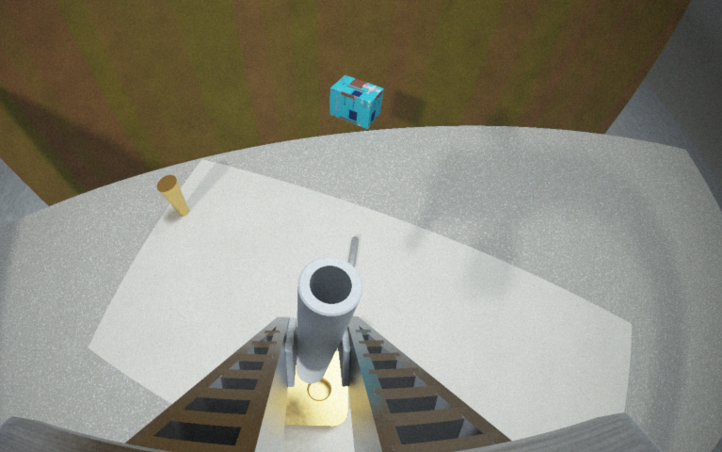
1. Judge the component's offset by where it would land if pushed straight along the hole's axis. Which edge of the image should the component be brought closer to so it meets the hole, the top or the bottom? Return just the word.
bottom
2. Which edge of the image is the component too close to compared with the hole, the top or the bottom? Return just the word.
top
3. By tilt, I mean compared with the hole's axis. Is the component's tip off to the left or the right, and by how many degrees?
The left, 4°
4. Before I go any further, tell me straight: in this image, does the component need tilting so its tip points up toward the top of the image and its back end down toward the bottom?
Yes
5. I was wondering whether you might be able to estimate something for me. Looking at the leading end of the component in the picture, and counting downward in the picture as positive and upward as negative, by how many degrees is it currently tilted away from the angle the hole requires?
+4°
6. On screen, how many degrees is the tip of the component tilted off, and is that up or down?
4°, down
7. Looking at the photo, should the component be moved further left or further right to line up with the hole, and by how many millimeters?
Further right, 3.4 mm
